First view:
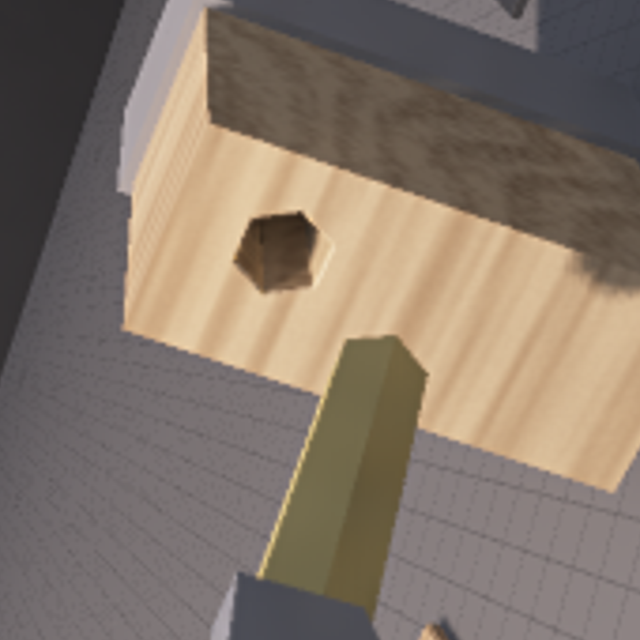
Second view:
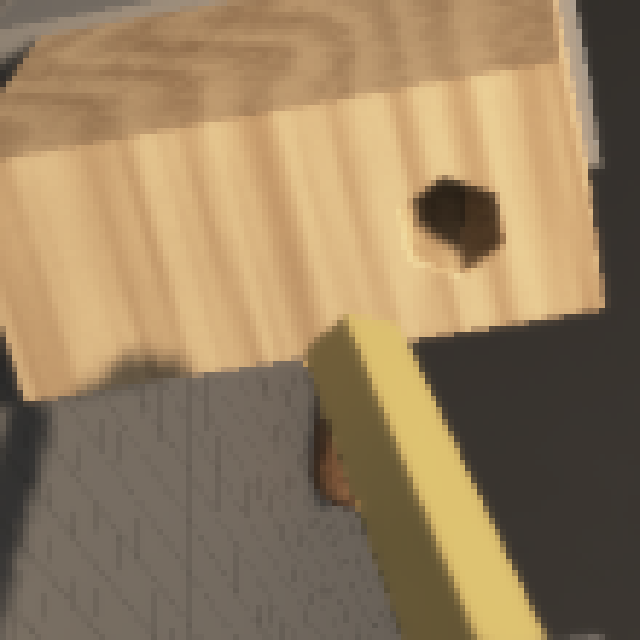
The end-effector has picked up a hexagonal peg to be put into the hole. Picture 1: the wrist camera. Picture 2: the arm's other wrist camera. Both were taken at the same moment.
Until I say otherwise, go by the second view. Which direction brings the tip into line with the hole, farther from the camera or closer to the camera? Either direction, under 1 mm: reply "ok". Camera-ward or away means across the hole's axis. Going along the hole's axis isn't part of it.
Closer
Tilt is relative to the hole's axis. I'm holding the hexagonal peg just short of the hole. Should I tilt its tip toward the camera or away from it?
Toward the camera.
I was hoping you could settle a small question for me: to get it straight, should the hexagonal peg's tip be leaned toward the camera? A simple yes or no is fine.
Yes
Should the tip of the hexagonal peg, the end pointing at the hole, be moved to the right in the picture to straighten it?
Yes
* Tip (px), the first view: (378, 376)
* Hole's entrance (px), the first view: (283, 253)
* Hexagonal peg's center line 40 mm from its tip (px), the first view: (320, 572)
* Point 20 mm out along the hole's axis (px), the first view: (293, 338)
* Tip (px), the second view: (357, 360)
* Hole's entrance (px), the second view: (452, 227)
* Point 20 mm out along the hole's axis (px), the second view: (448, 316)
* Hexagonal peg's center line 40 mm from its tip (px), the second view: (456, 605)
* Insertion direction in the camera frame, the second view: [0.04, -0.40, 0.92]
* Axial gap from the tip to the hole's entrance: 24.0 mm
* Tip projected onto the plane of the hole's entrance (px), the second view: (371, 249)
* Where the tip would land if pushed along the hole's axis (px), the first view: (356, 271)
